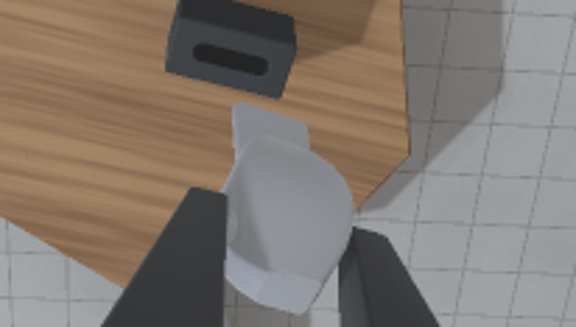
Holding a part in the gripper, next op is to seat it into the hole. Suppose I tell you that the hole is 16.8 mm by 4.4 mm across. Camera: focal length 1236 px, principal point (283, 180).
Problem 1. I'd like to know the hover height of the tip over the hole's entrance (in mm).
26 mm
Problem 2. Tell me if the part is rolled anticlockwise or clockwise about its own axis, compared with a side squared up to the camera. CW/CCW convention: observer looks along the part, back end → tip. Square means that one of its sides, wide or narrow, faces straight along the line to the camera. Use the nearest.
Clockwise
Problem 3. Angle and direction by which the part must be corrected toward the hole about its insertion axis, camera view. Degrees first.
7° counterclockwise
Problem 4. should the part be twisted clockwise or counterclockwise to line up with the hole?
counterclockwise
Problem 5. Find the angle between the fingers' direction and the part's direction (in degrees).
9 degrees
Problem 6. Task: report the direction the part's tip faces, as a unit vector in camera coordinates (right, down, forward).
[-0.07, -0.61, 0.79]
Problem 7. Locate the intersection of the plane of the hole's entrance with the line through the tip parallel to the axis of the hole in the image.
(266, 57)
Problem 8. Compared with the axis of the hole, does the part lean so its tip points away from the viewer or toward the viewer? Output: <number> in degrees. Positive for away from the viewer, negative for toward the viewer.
-5
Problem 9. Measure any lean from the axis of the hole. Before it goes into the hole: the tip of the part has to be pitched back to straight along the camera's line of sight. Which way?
Away from the lens
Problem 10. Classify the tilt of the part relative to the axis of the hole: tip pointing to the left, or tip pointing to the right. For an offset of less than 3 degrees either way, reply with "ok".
ok
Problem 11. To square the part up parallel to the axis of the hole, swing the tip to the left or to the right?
Right
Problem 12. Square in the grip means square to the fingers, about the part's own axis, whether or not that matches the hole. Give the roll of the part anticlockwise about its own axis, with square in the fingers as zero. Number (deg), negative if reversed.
-7
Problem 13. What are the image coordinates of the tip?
(269, 118)
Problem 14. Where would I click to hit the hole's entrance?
(230, 59)
